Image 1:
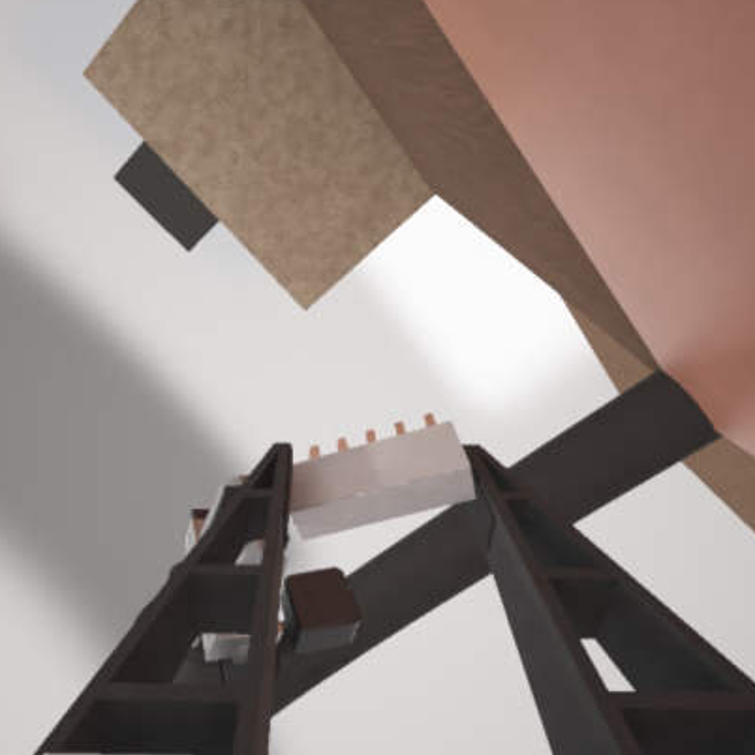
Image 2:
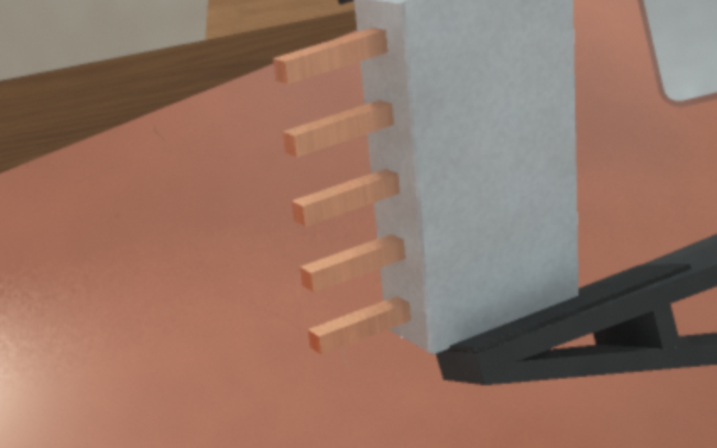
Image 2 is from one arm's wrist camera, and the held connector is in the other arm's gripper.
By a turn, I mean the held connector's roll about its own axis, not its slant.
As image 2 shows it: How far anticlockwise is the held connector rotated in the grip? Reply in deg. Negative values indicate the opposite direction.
-18
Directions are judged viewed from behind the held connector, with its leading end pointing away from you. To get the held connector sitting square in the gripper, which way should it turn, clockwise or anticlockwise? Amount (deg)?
Clockwise, 18°
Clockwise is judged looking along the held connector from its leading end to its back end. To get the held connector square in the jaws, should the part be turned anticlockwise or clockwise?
Anticlockwise
